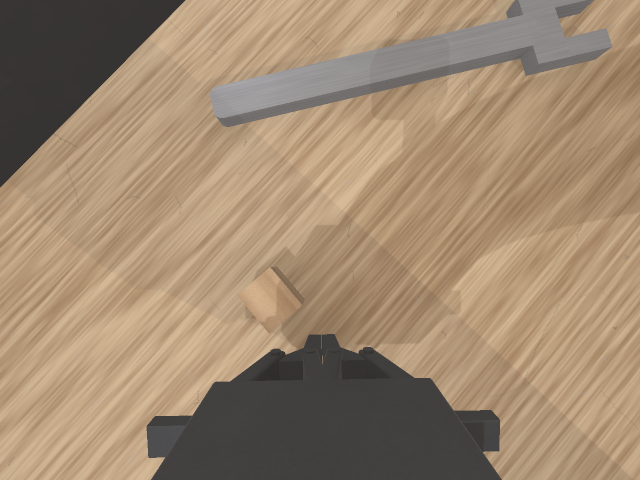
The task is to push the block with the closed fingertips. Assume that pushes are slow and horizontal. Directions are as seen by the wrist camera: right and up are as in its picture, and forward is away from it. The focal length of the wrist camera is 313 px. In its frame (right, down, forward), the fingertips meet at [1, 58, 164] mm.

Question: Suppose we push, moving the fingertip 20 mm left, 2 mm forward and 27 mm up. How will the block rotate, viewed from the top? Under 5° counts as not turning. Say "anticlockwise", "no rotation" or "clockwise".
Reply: anticlockwise
